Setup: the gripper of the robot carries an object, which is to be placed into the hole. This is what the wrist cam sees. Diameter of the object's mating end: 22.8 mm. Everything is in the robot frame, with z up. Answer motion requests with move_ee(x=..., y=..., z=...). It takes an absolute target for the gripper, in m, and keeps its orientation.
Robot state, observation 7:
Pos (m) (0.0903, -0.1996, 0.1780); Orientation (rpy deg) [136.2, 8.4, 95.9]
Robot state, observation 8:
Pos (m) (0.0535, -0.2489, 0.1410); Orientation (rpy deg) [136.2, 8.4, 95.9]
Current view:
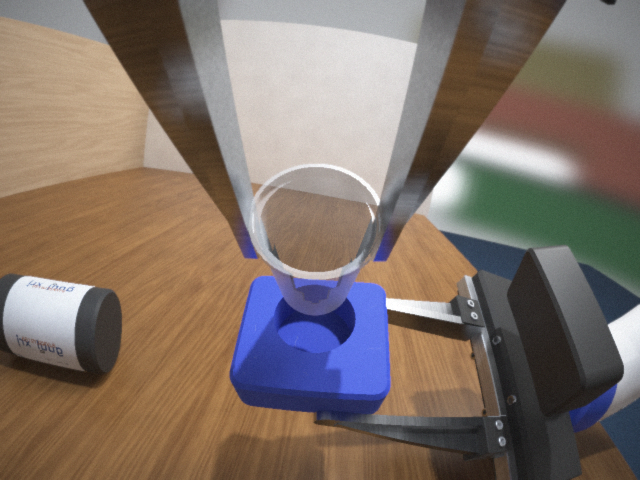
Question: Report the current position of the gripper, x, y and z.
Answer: (0.0535, -0.2489, 0.1410)
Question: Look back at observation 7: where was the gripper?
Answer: (0.0903, -0.1996, 0.1780)
